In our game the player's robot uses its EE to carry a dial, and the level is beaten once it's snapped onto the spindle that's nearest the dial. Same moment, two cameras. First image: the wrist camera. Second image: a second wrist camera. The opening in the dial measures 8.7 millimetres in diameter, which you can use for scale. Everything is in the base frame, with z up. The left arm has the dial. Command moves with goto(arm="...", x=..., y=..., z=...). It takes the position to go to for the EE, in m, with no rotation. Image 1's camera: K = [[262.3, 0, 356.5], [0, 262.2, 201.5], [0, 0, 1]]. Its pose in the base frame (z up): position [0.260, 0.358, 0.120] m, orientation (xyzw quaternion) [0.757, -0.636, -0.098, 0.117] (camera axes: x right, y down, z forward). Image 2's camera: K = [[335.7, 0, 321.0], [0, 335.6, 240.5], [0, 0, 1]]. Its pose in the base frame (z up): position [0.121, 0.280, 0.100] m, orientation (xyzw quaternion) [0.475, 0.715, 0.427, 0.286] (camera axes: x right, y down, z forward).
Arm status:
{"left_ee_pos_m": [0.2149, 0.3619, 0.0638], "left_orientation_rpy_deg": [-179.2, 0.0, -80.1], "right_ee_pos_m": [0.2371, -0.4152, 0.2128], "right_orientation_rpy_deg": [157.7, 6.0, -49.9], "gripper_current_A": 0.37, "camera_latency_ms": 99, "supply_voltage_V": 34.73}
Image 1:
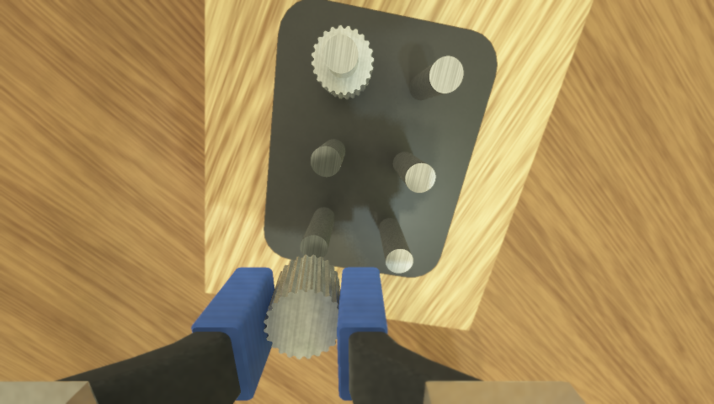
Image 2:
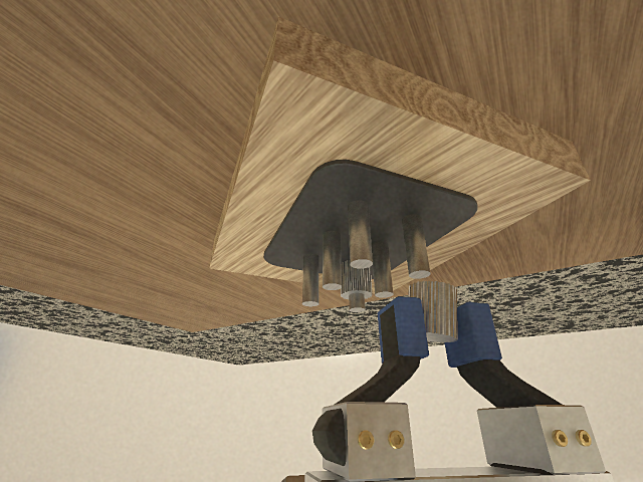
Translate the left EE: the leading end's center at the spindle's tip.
goto(arm="left", x=0.2215, y=0.3626, z=0.0557)

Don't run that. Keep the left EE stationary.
goto(arm="left", x=0.2149, y=0.3619, z=0.0638)
